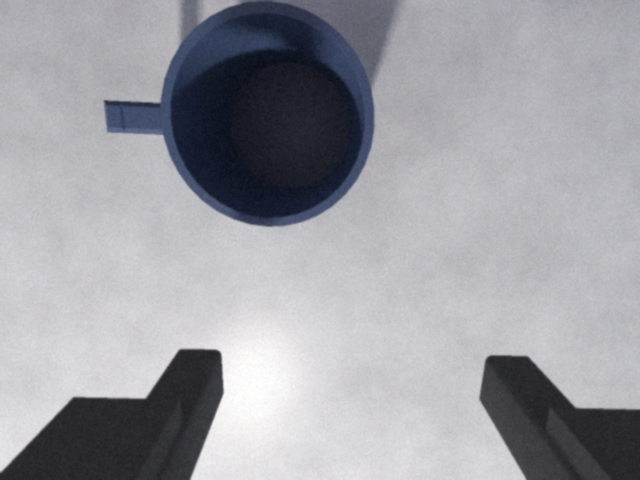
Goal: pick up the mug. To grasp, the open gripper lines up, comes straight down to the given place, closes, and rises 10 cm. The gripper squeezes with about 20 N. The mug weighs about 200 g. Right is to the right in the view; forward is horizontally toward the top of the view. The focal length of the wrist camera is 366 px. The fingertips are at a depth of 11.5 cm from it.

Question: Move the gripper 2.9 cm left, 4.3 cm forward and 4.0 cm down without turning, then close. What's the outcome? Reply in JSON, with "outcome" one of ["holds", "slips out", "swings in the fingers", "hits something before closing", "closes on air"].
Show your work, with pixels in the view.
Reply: Open fingertips: (170, 211) and (376, 214)
Their height above the table: 8.3 cm
Way in: clear.
The fingers overlap it by 0.5 cm from their tips.
They meet a corner or a slope.
That's too steep for friction to hold.
Answer: {"outcome": "slips out"}

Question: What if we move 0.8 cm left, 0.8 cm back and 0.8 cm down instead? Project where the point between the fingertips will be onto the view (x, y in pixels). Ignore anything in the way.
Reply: (327, 379)

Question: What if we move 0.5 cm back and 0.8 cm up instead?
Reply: (353, 404)

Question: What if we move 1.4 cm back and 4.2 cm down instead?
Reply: (344, 342)

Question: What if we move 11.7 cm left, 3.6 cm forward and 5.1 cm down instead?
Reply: (70, 224)

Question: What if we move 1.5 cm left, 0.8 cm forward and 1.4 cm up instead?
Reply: (302, 378)

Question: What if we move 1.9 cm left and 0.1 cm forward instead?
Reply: (290, 371)

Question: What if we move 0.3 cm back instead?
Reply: (351, 382)
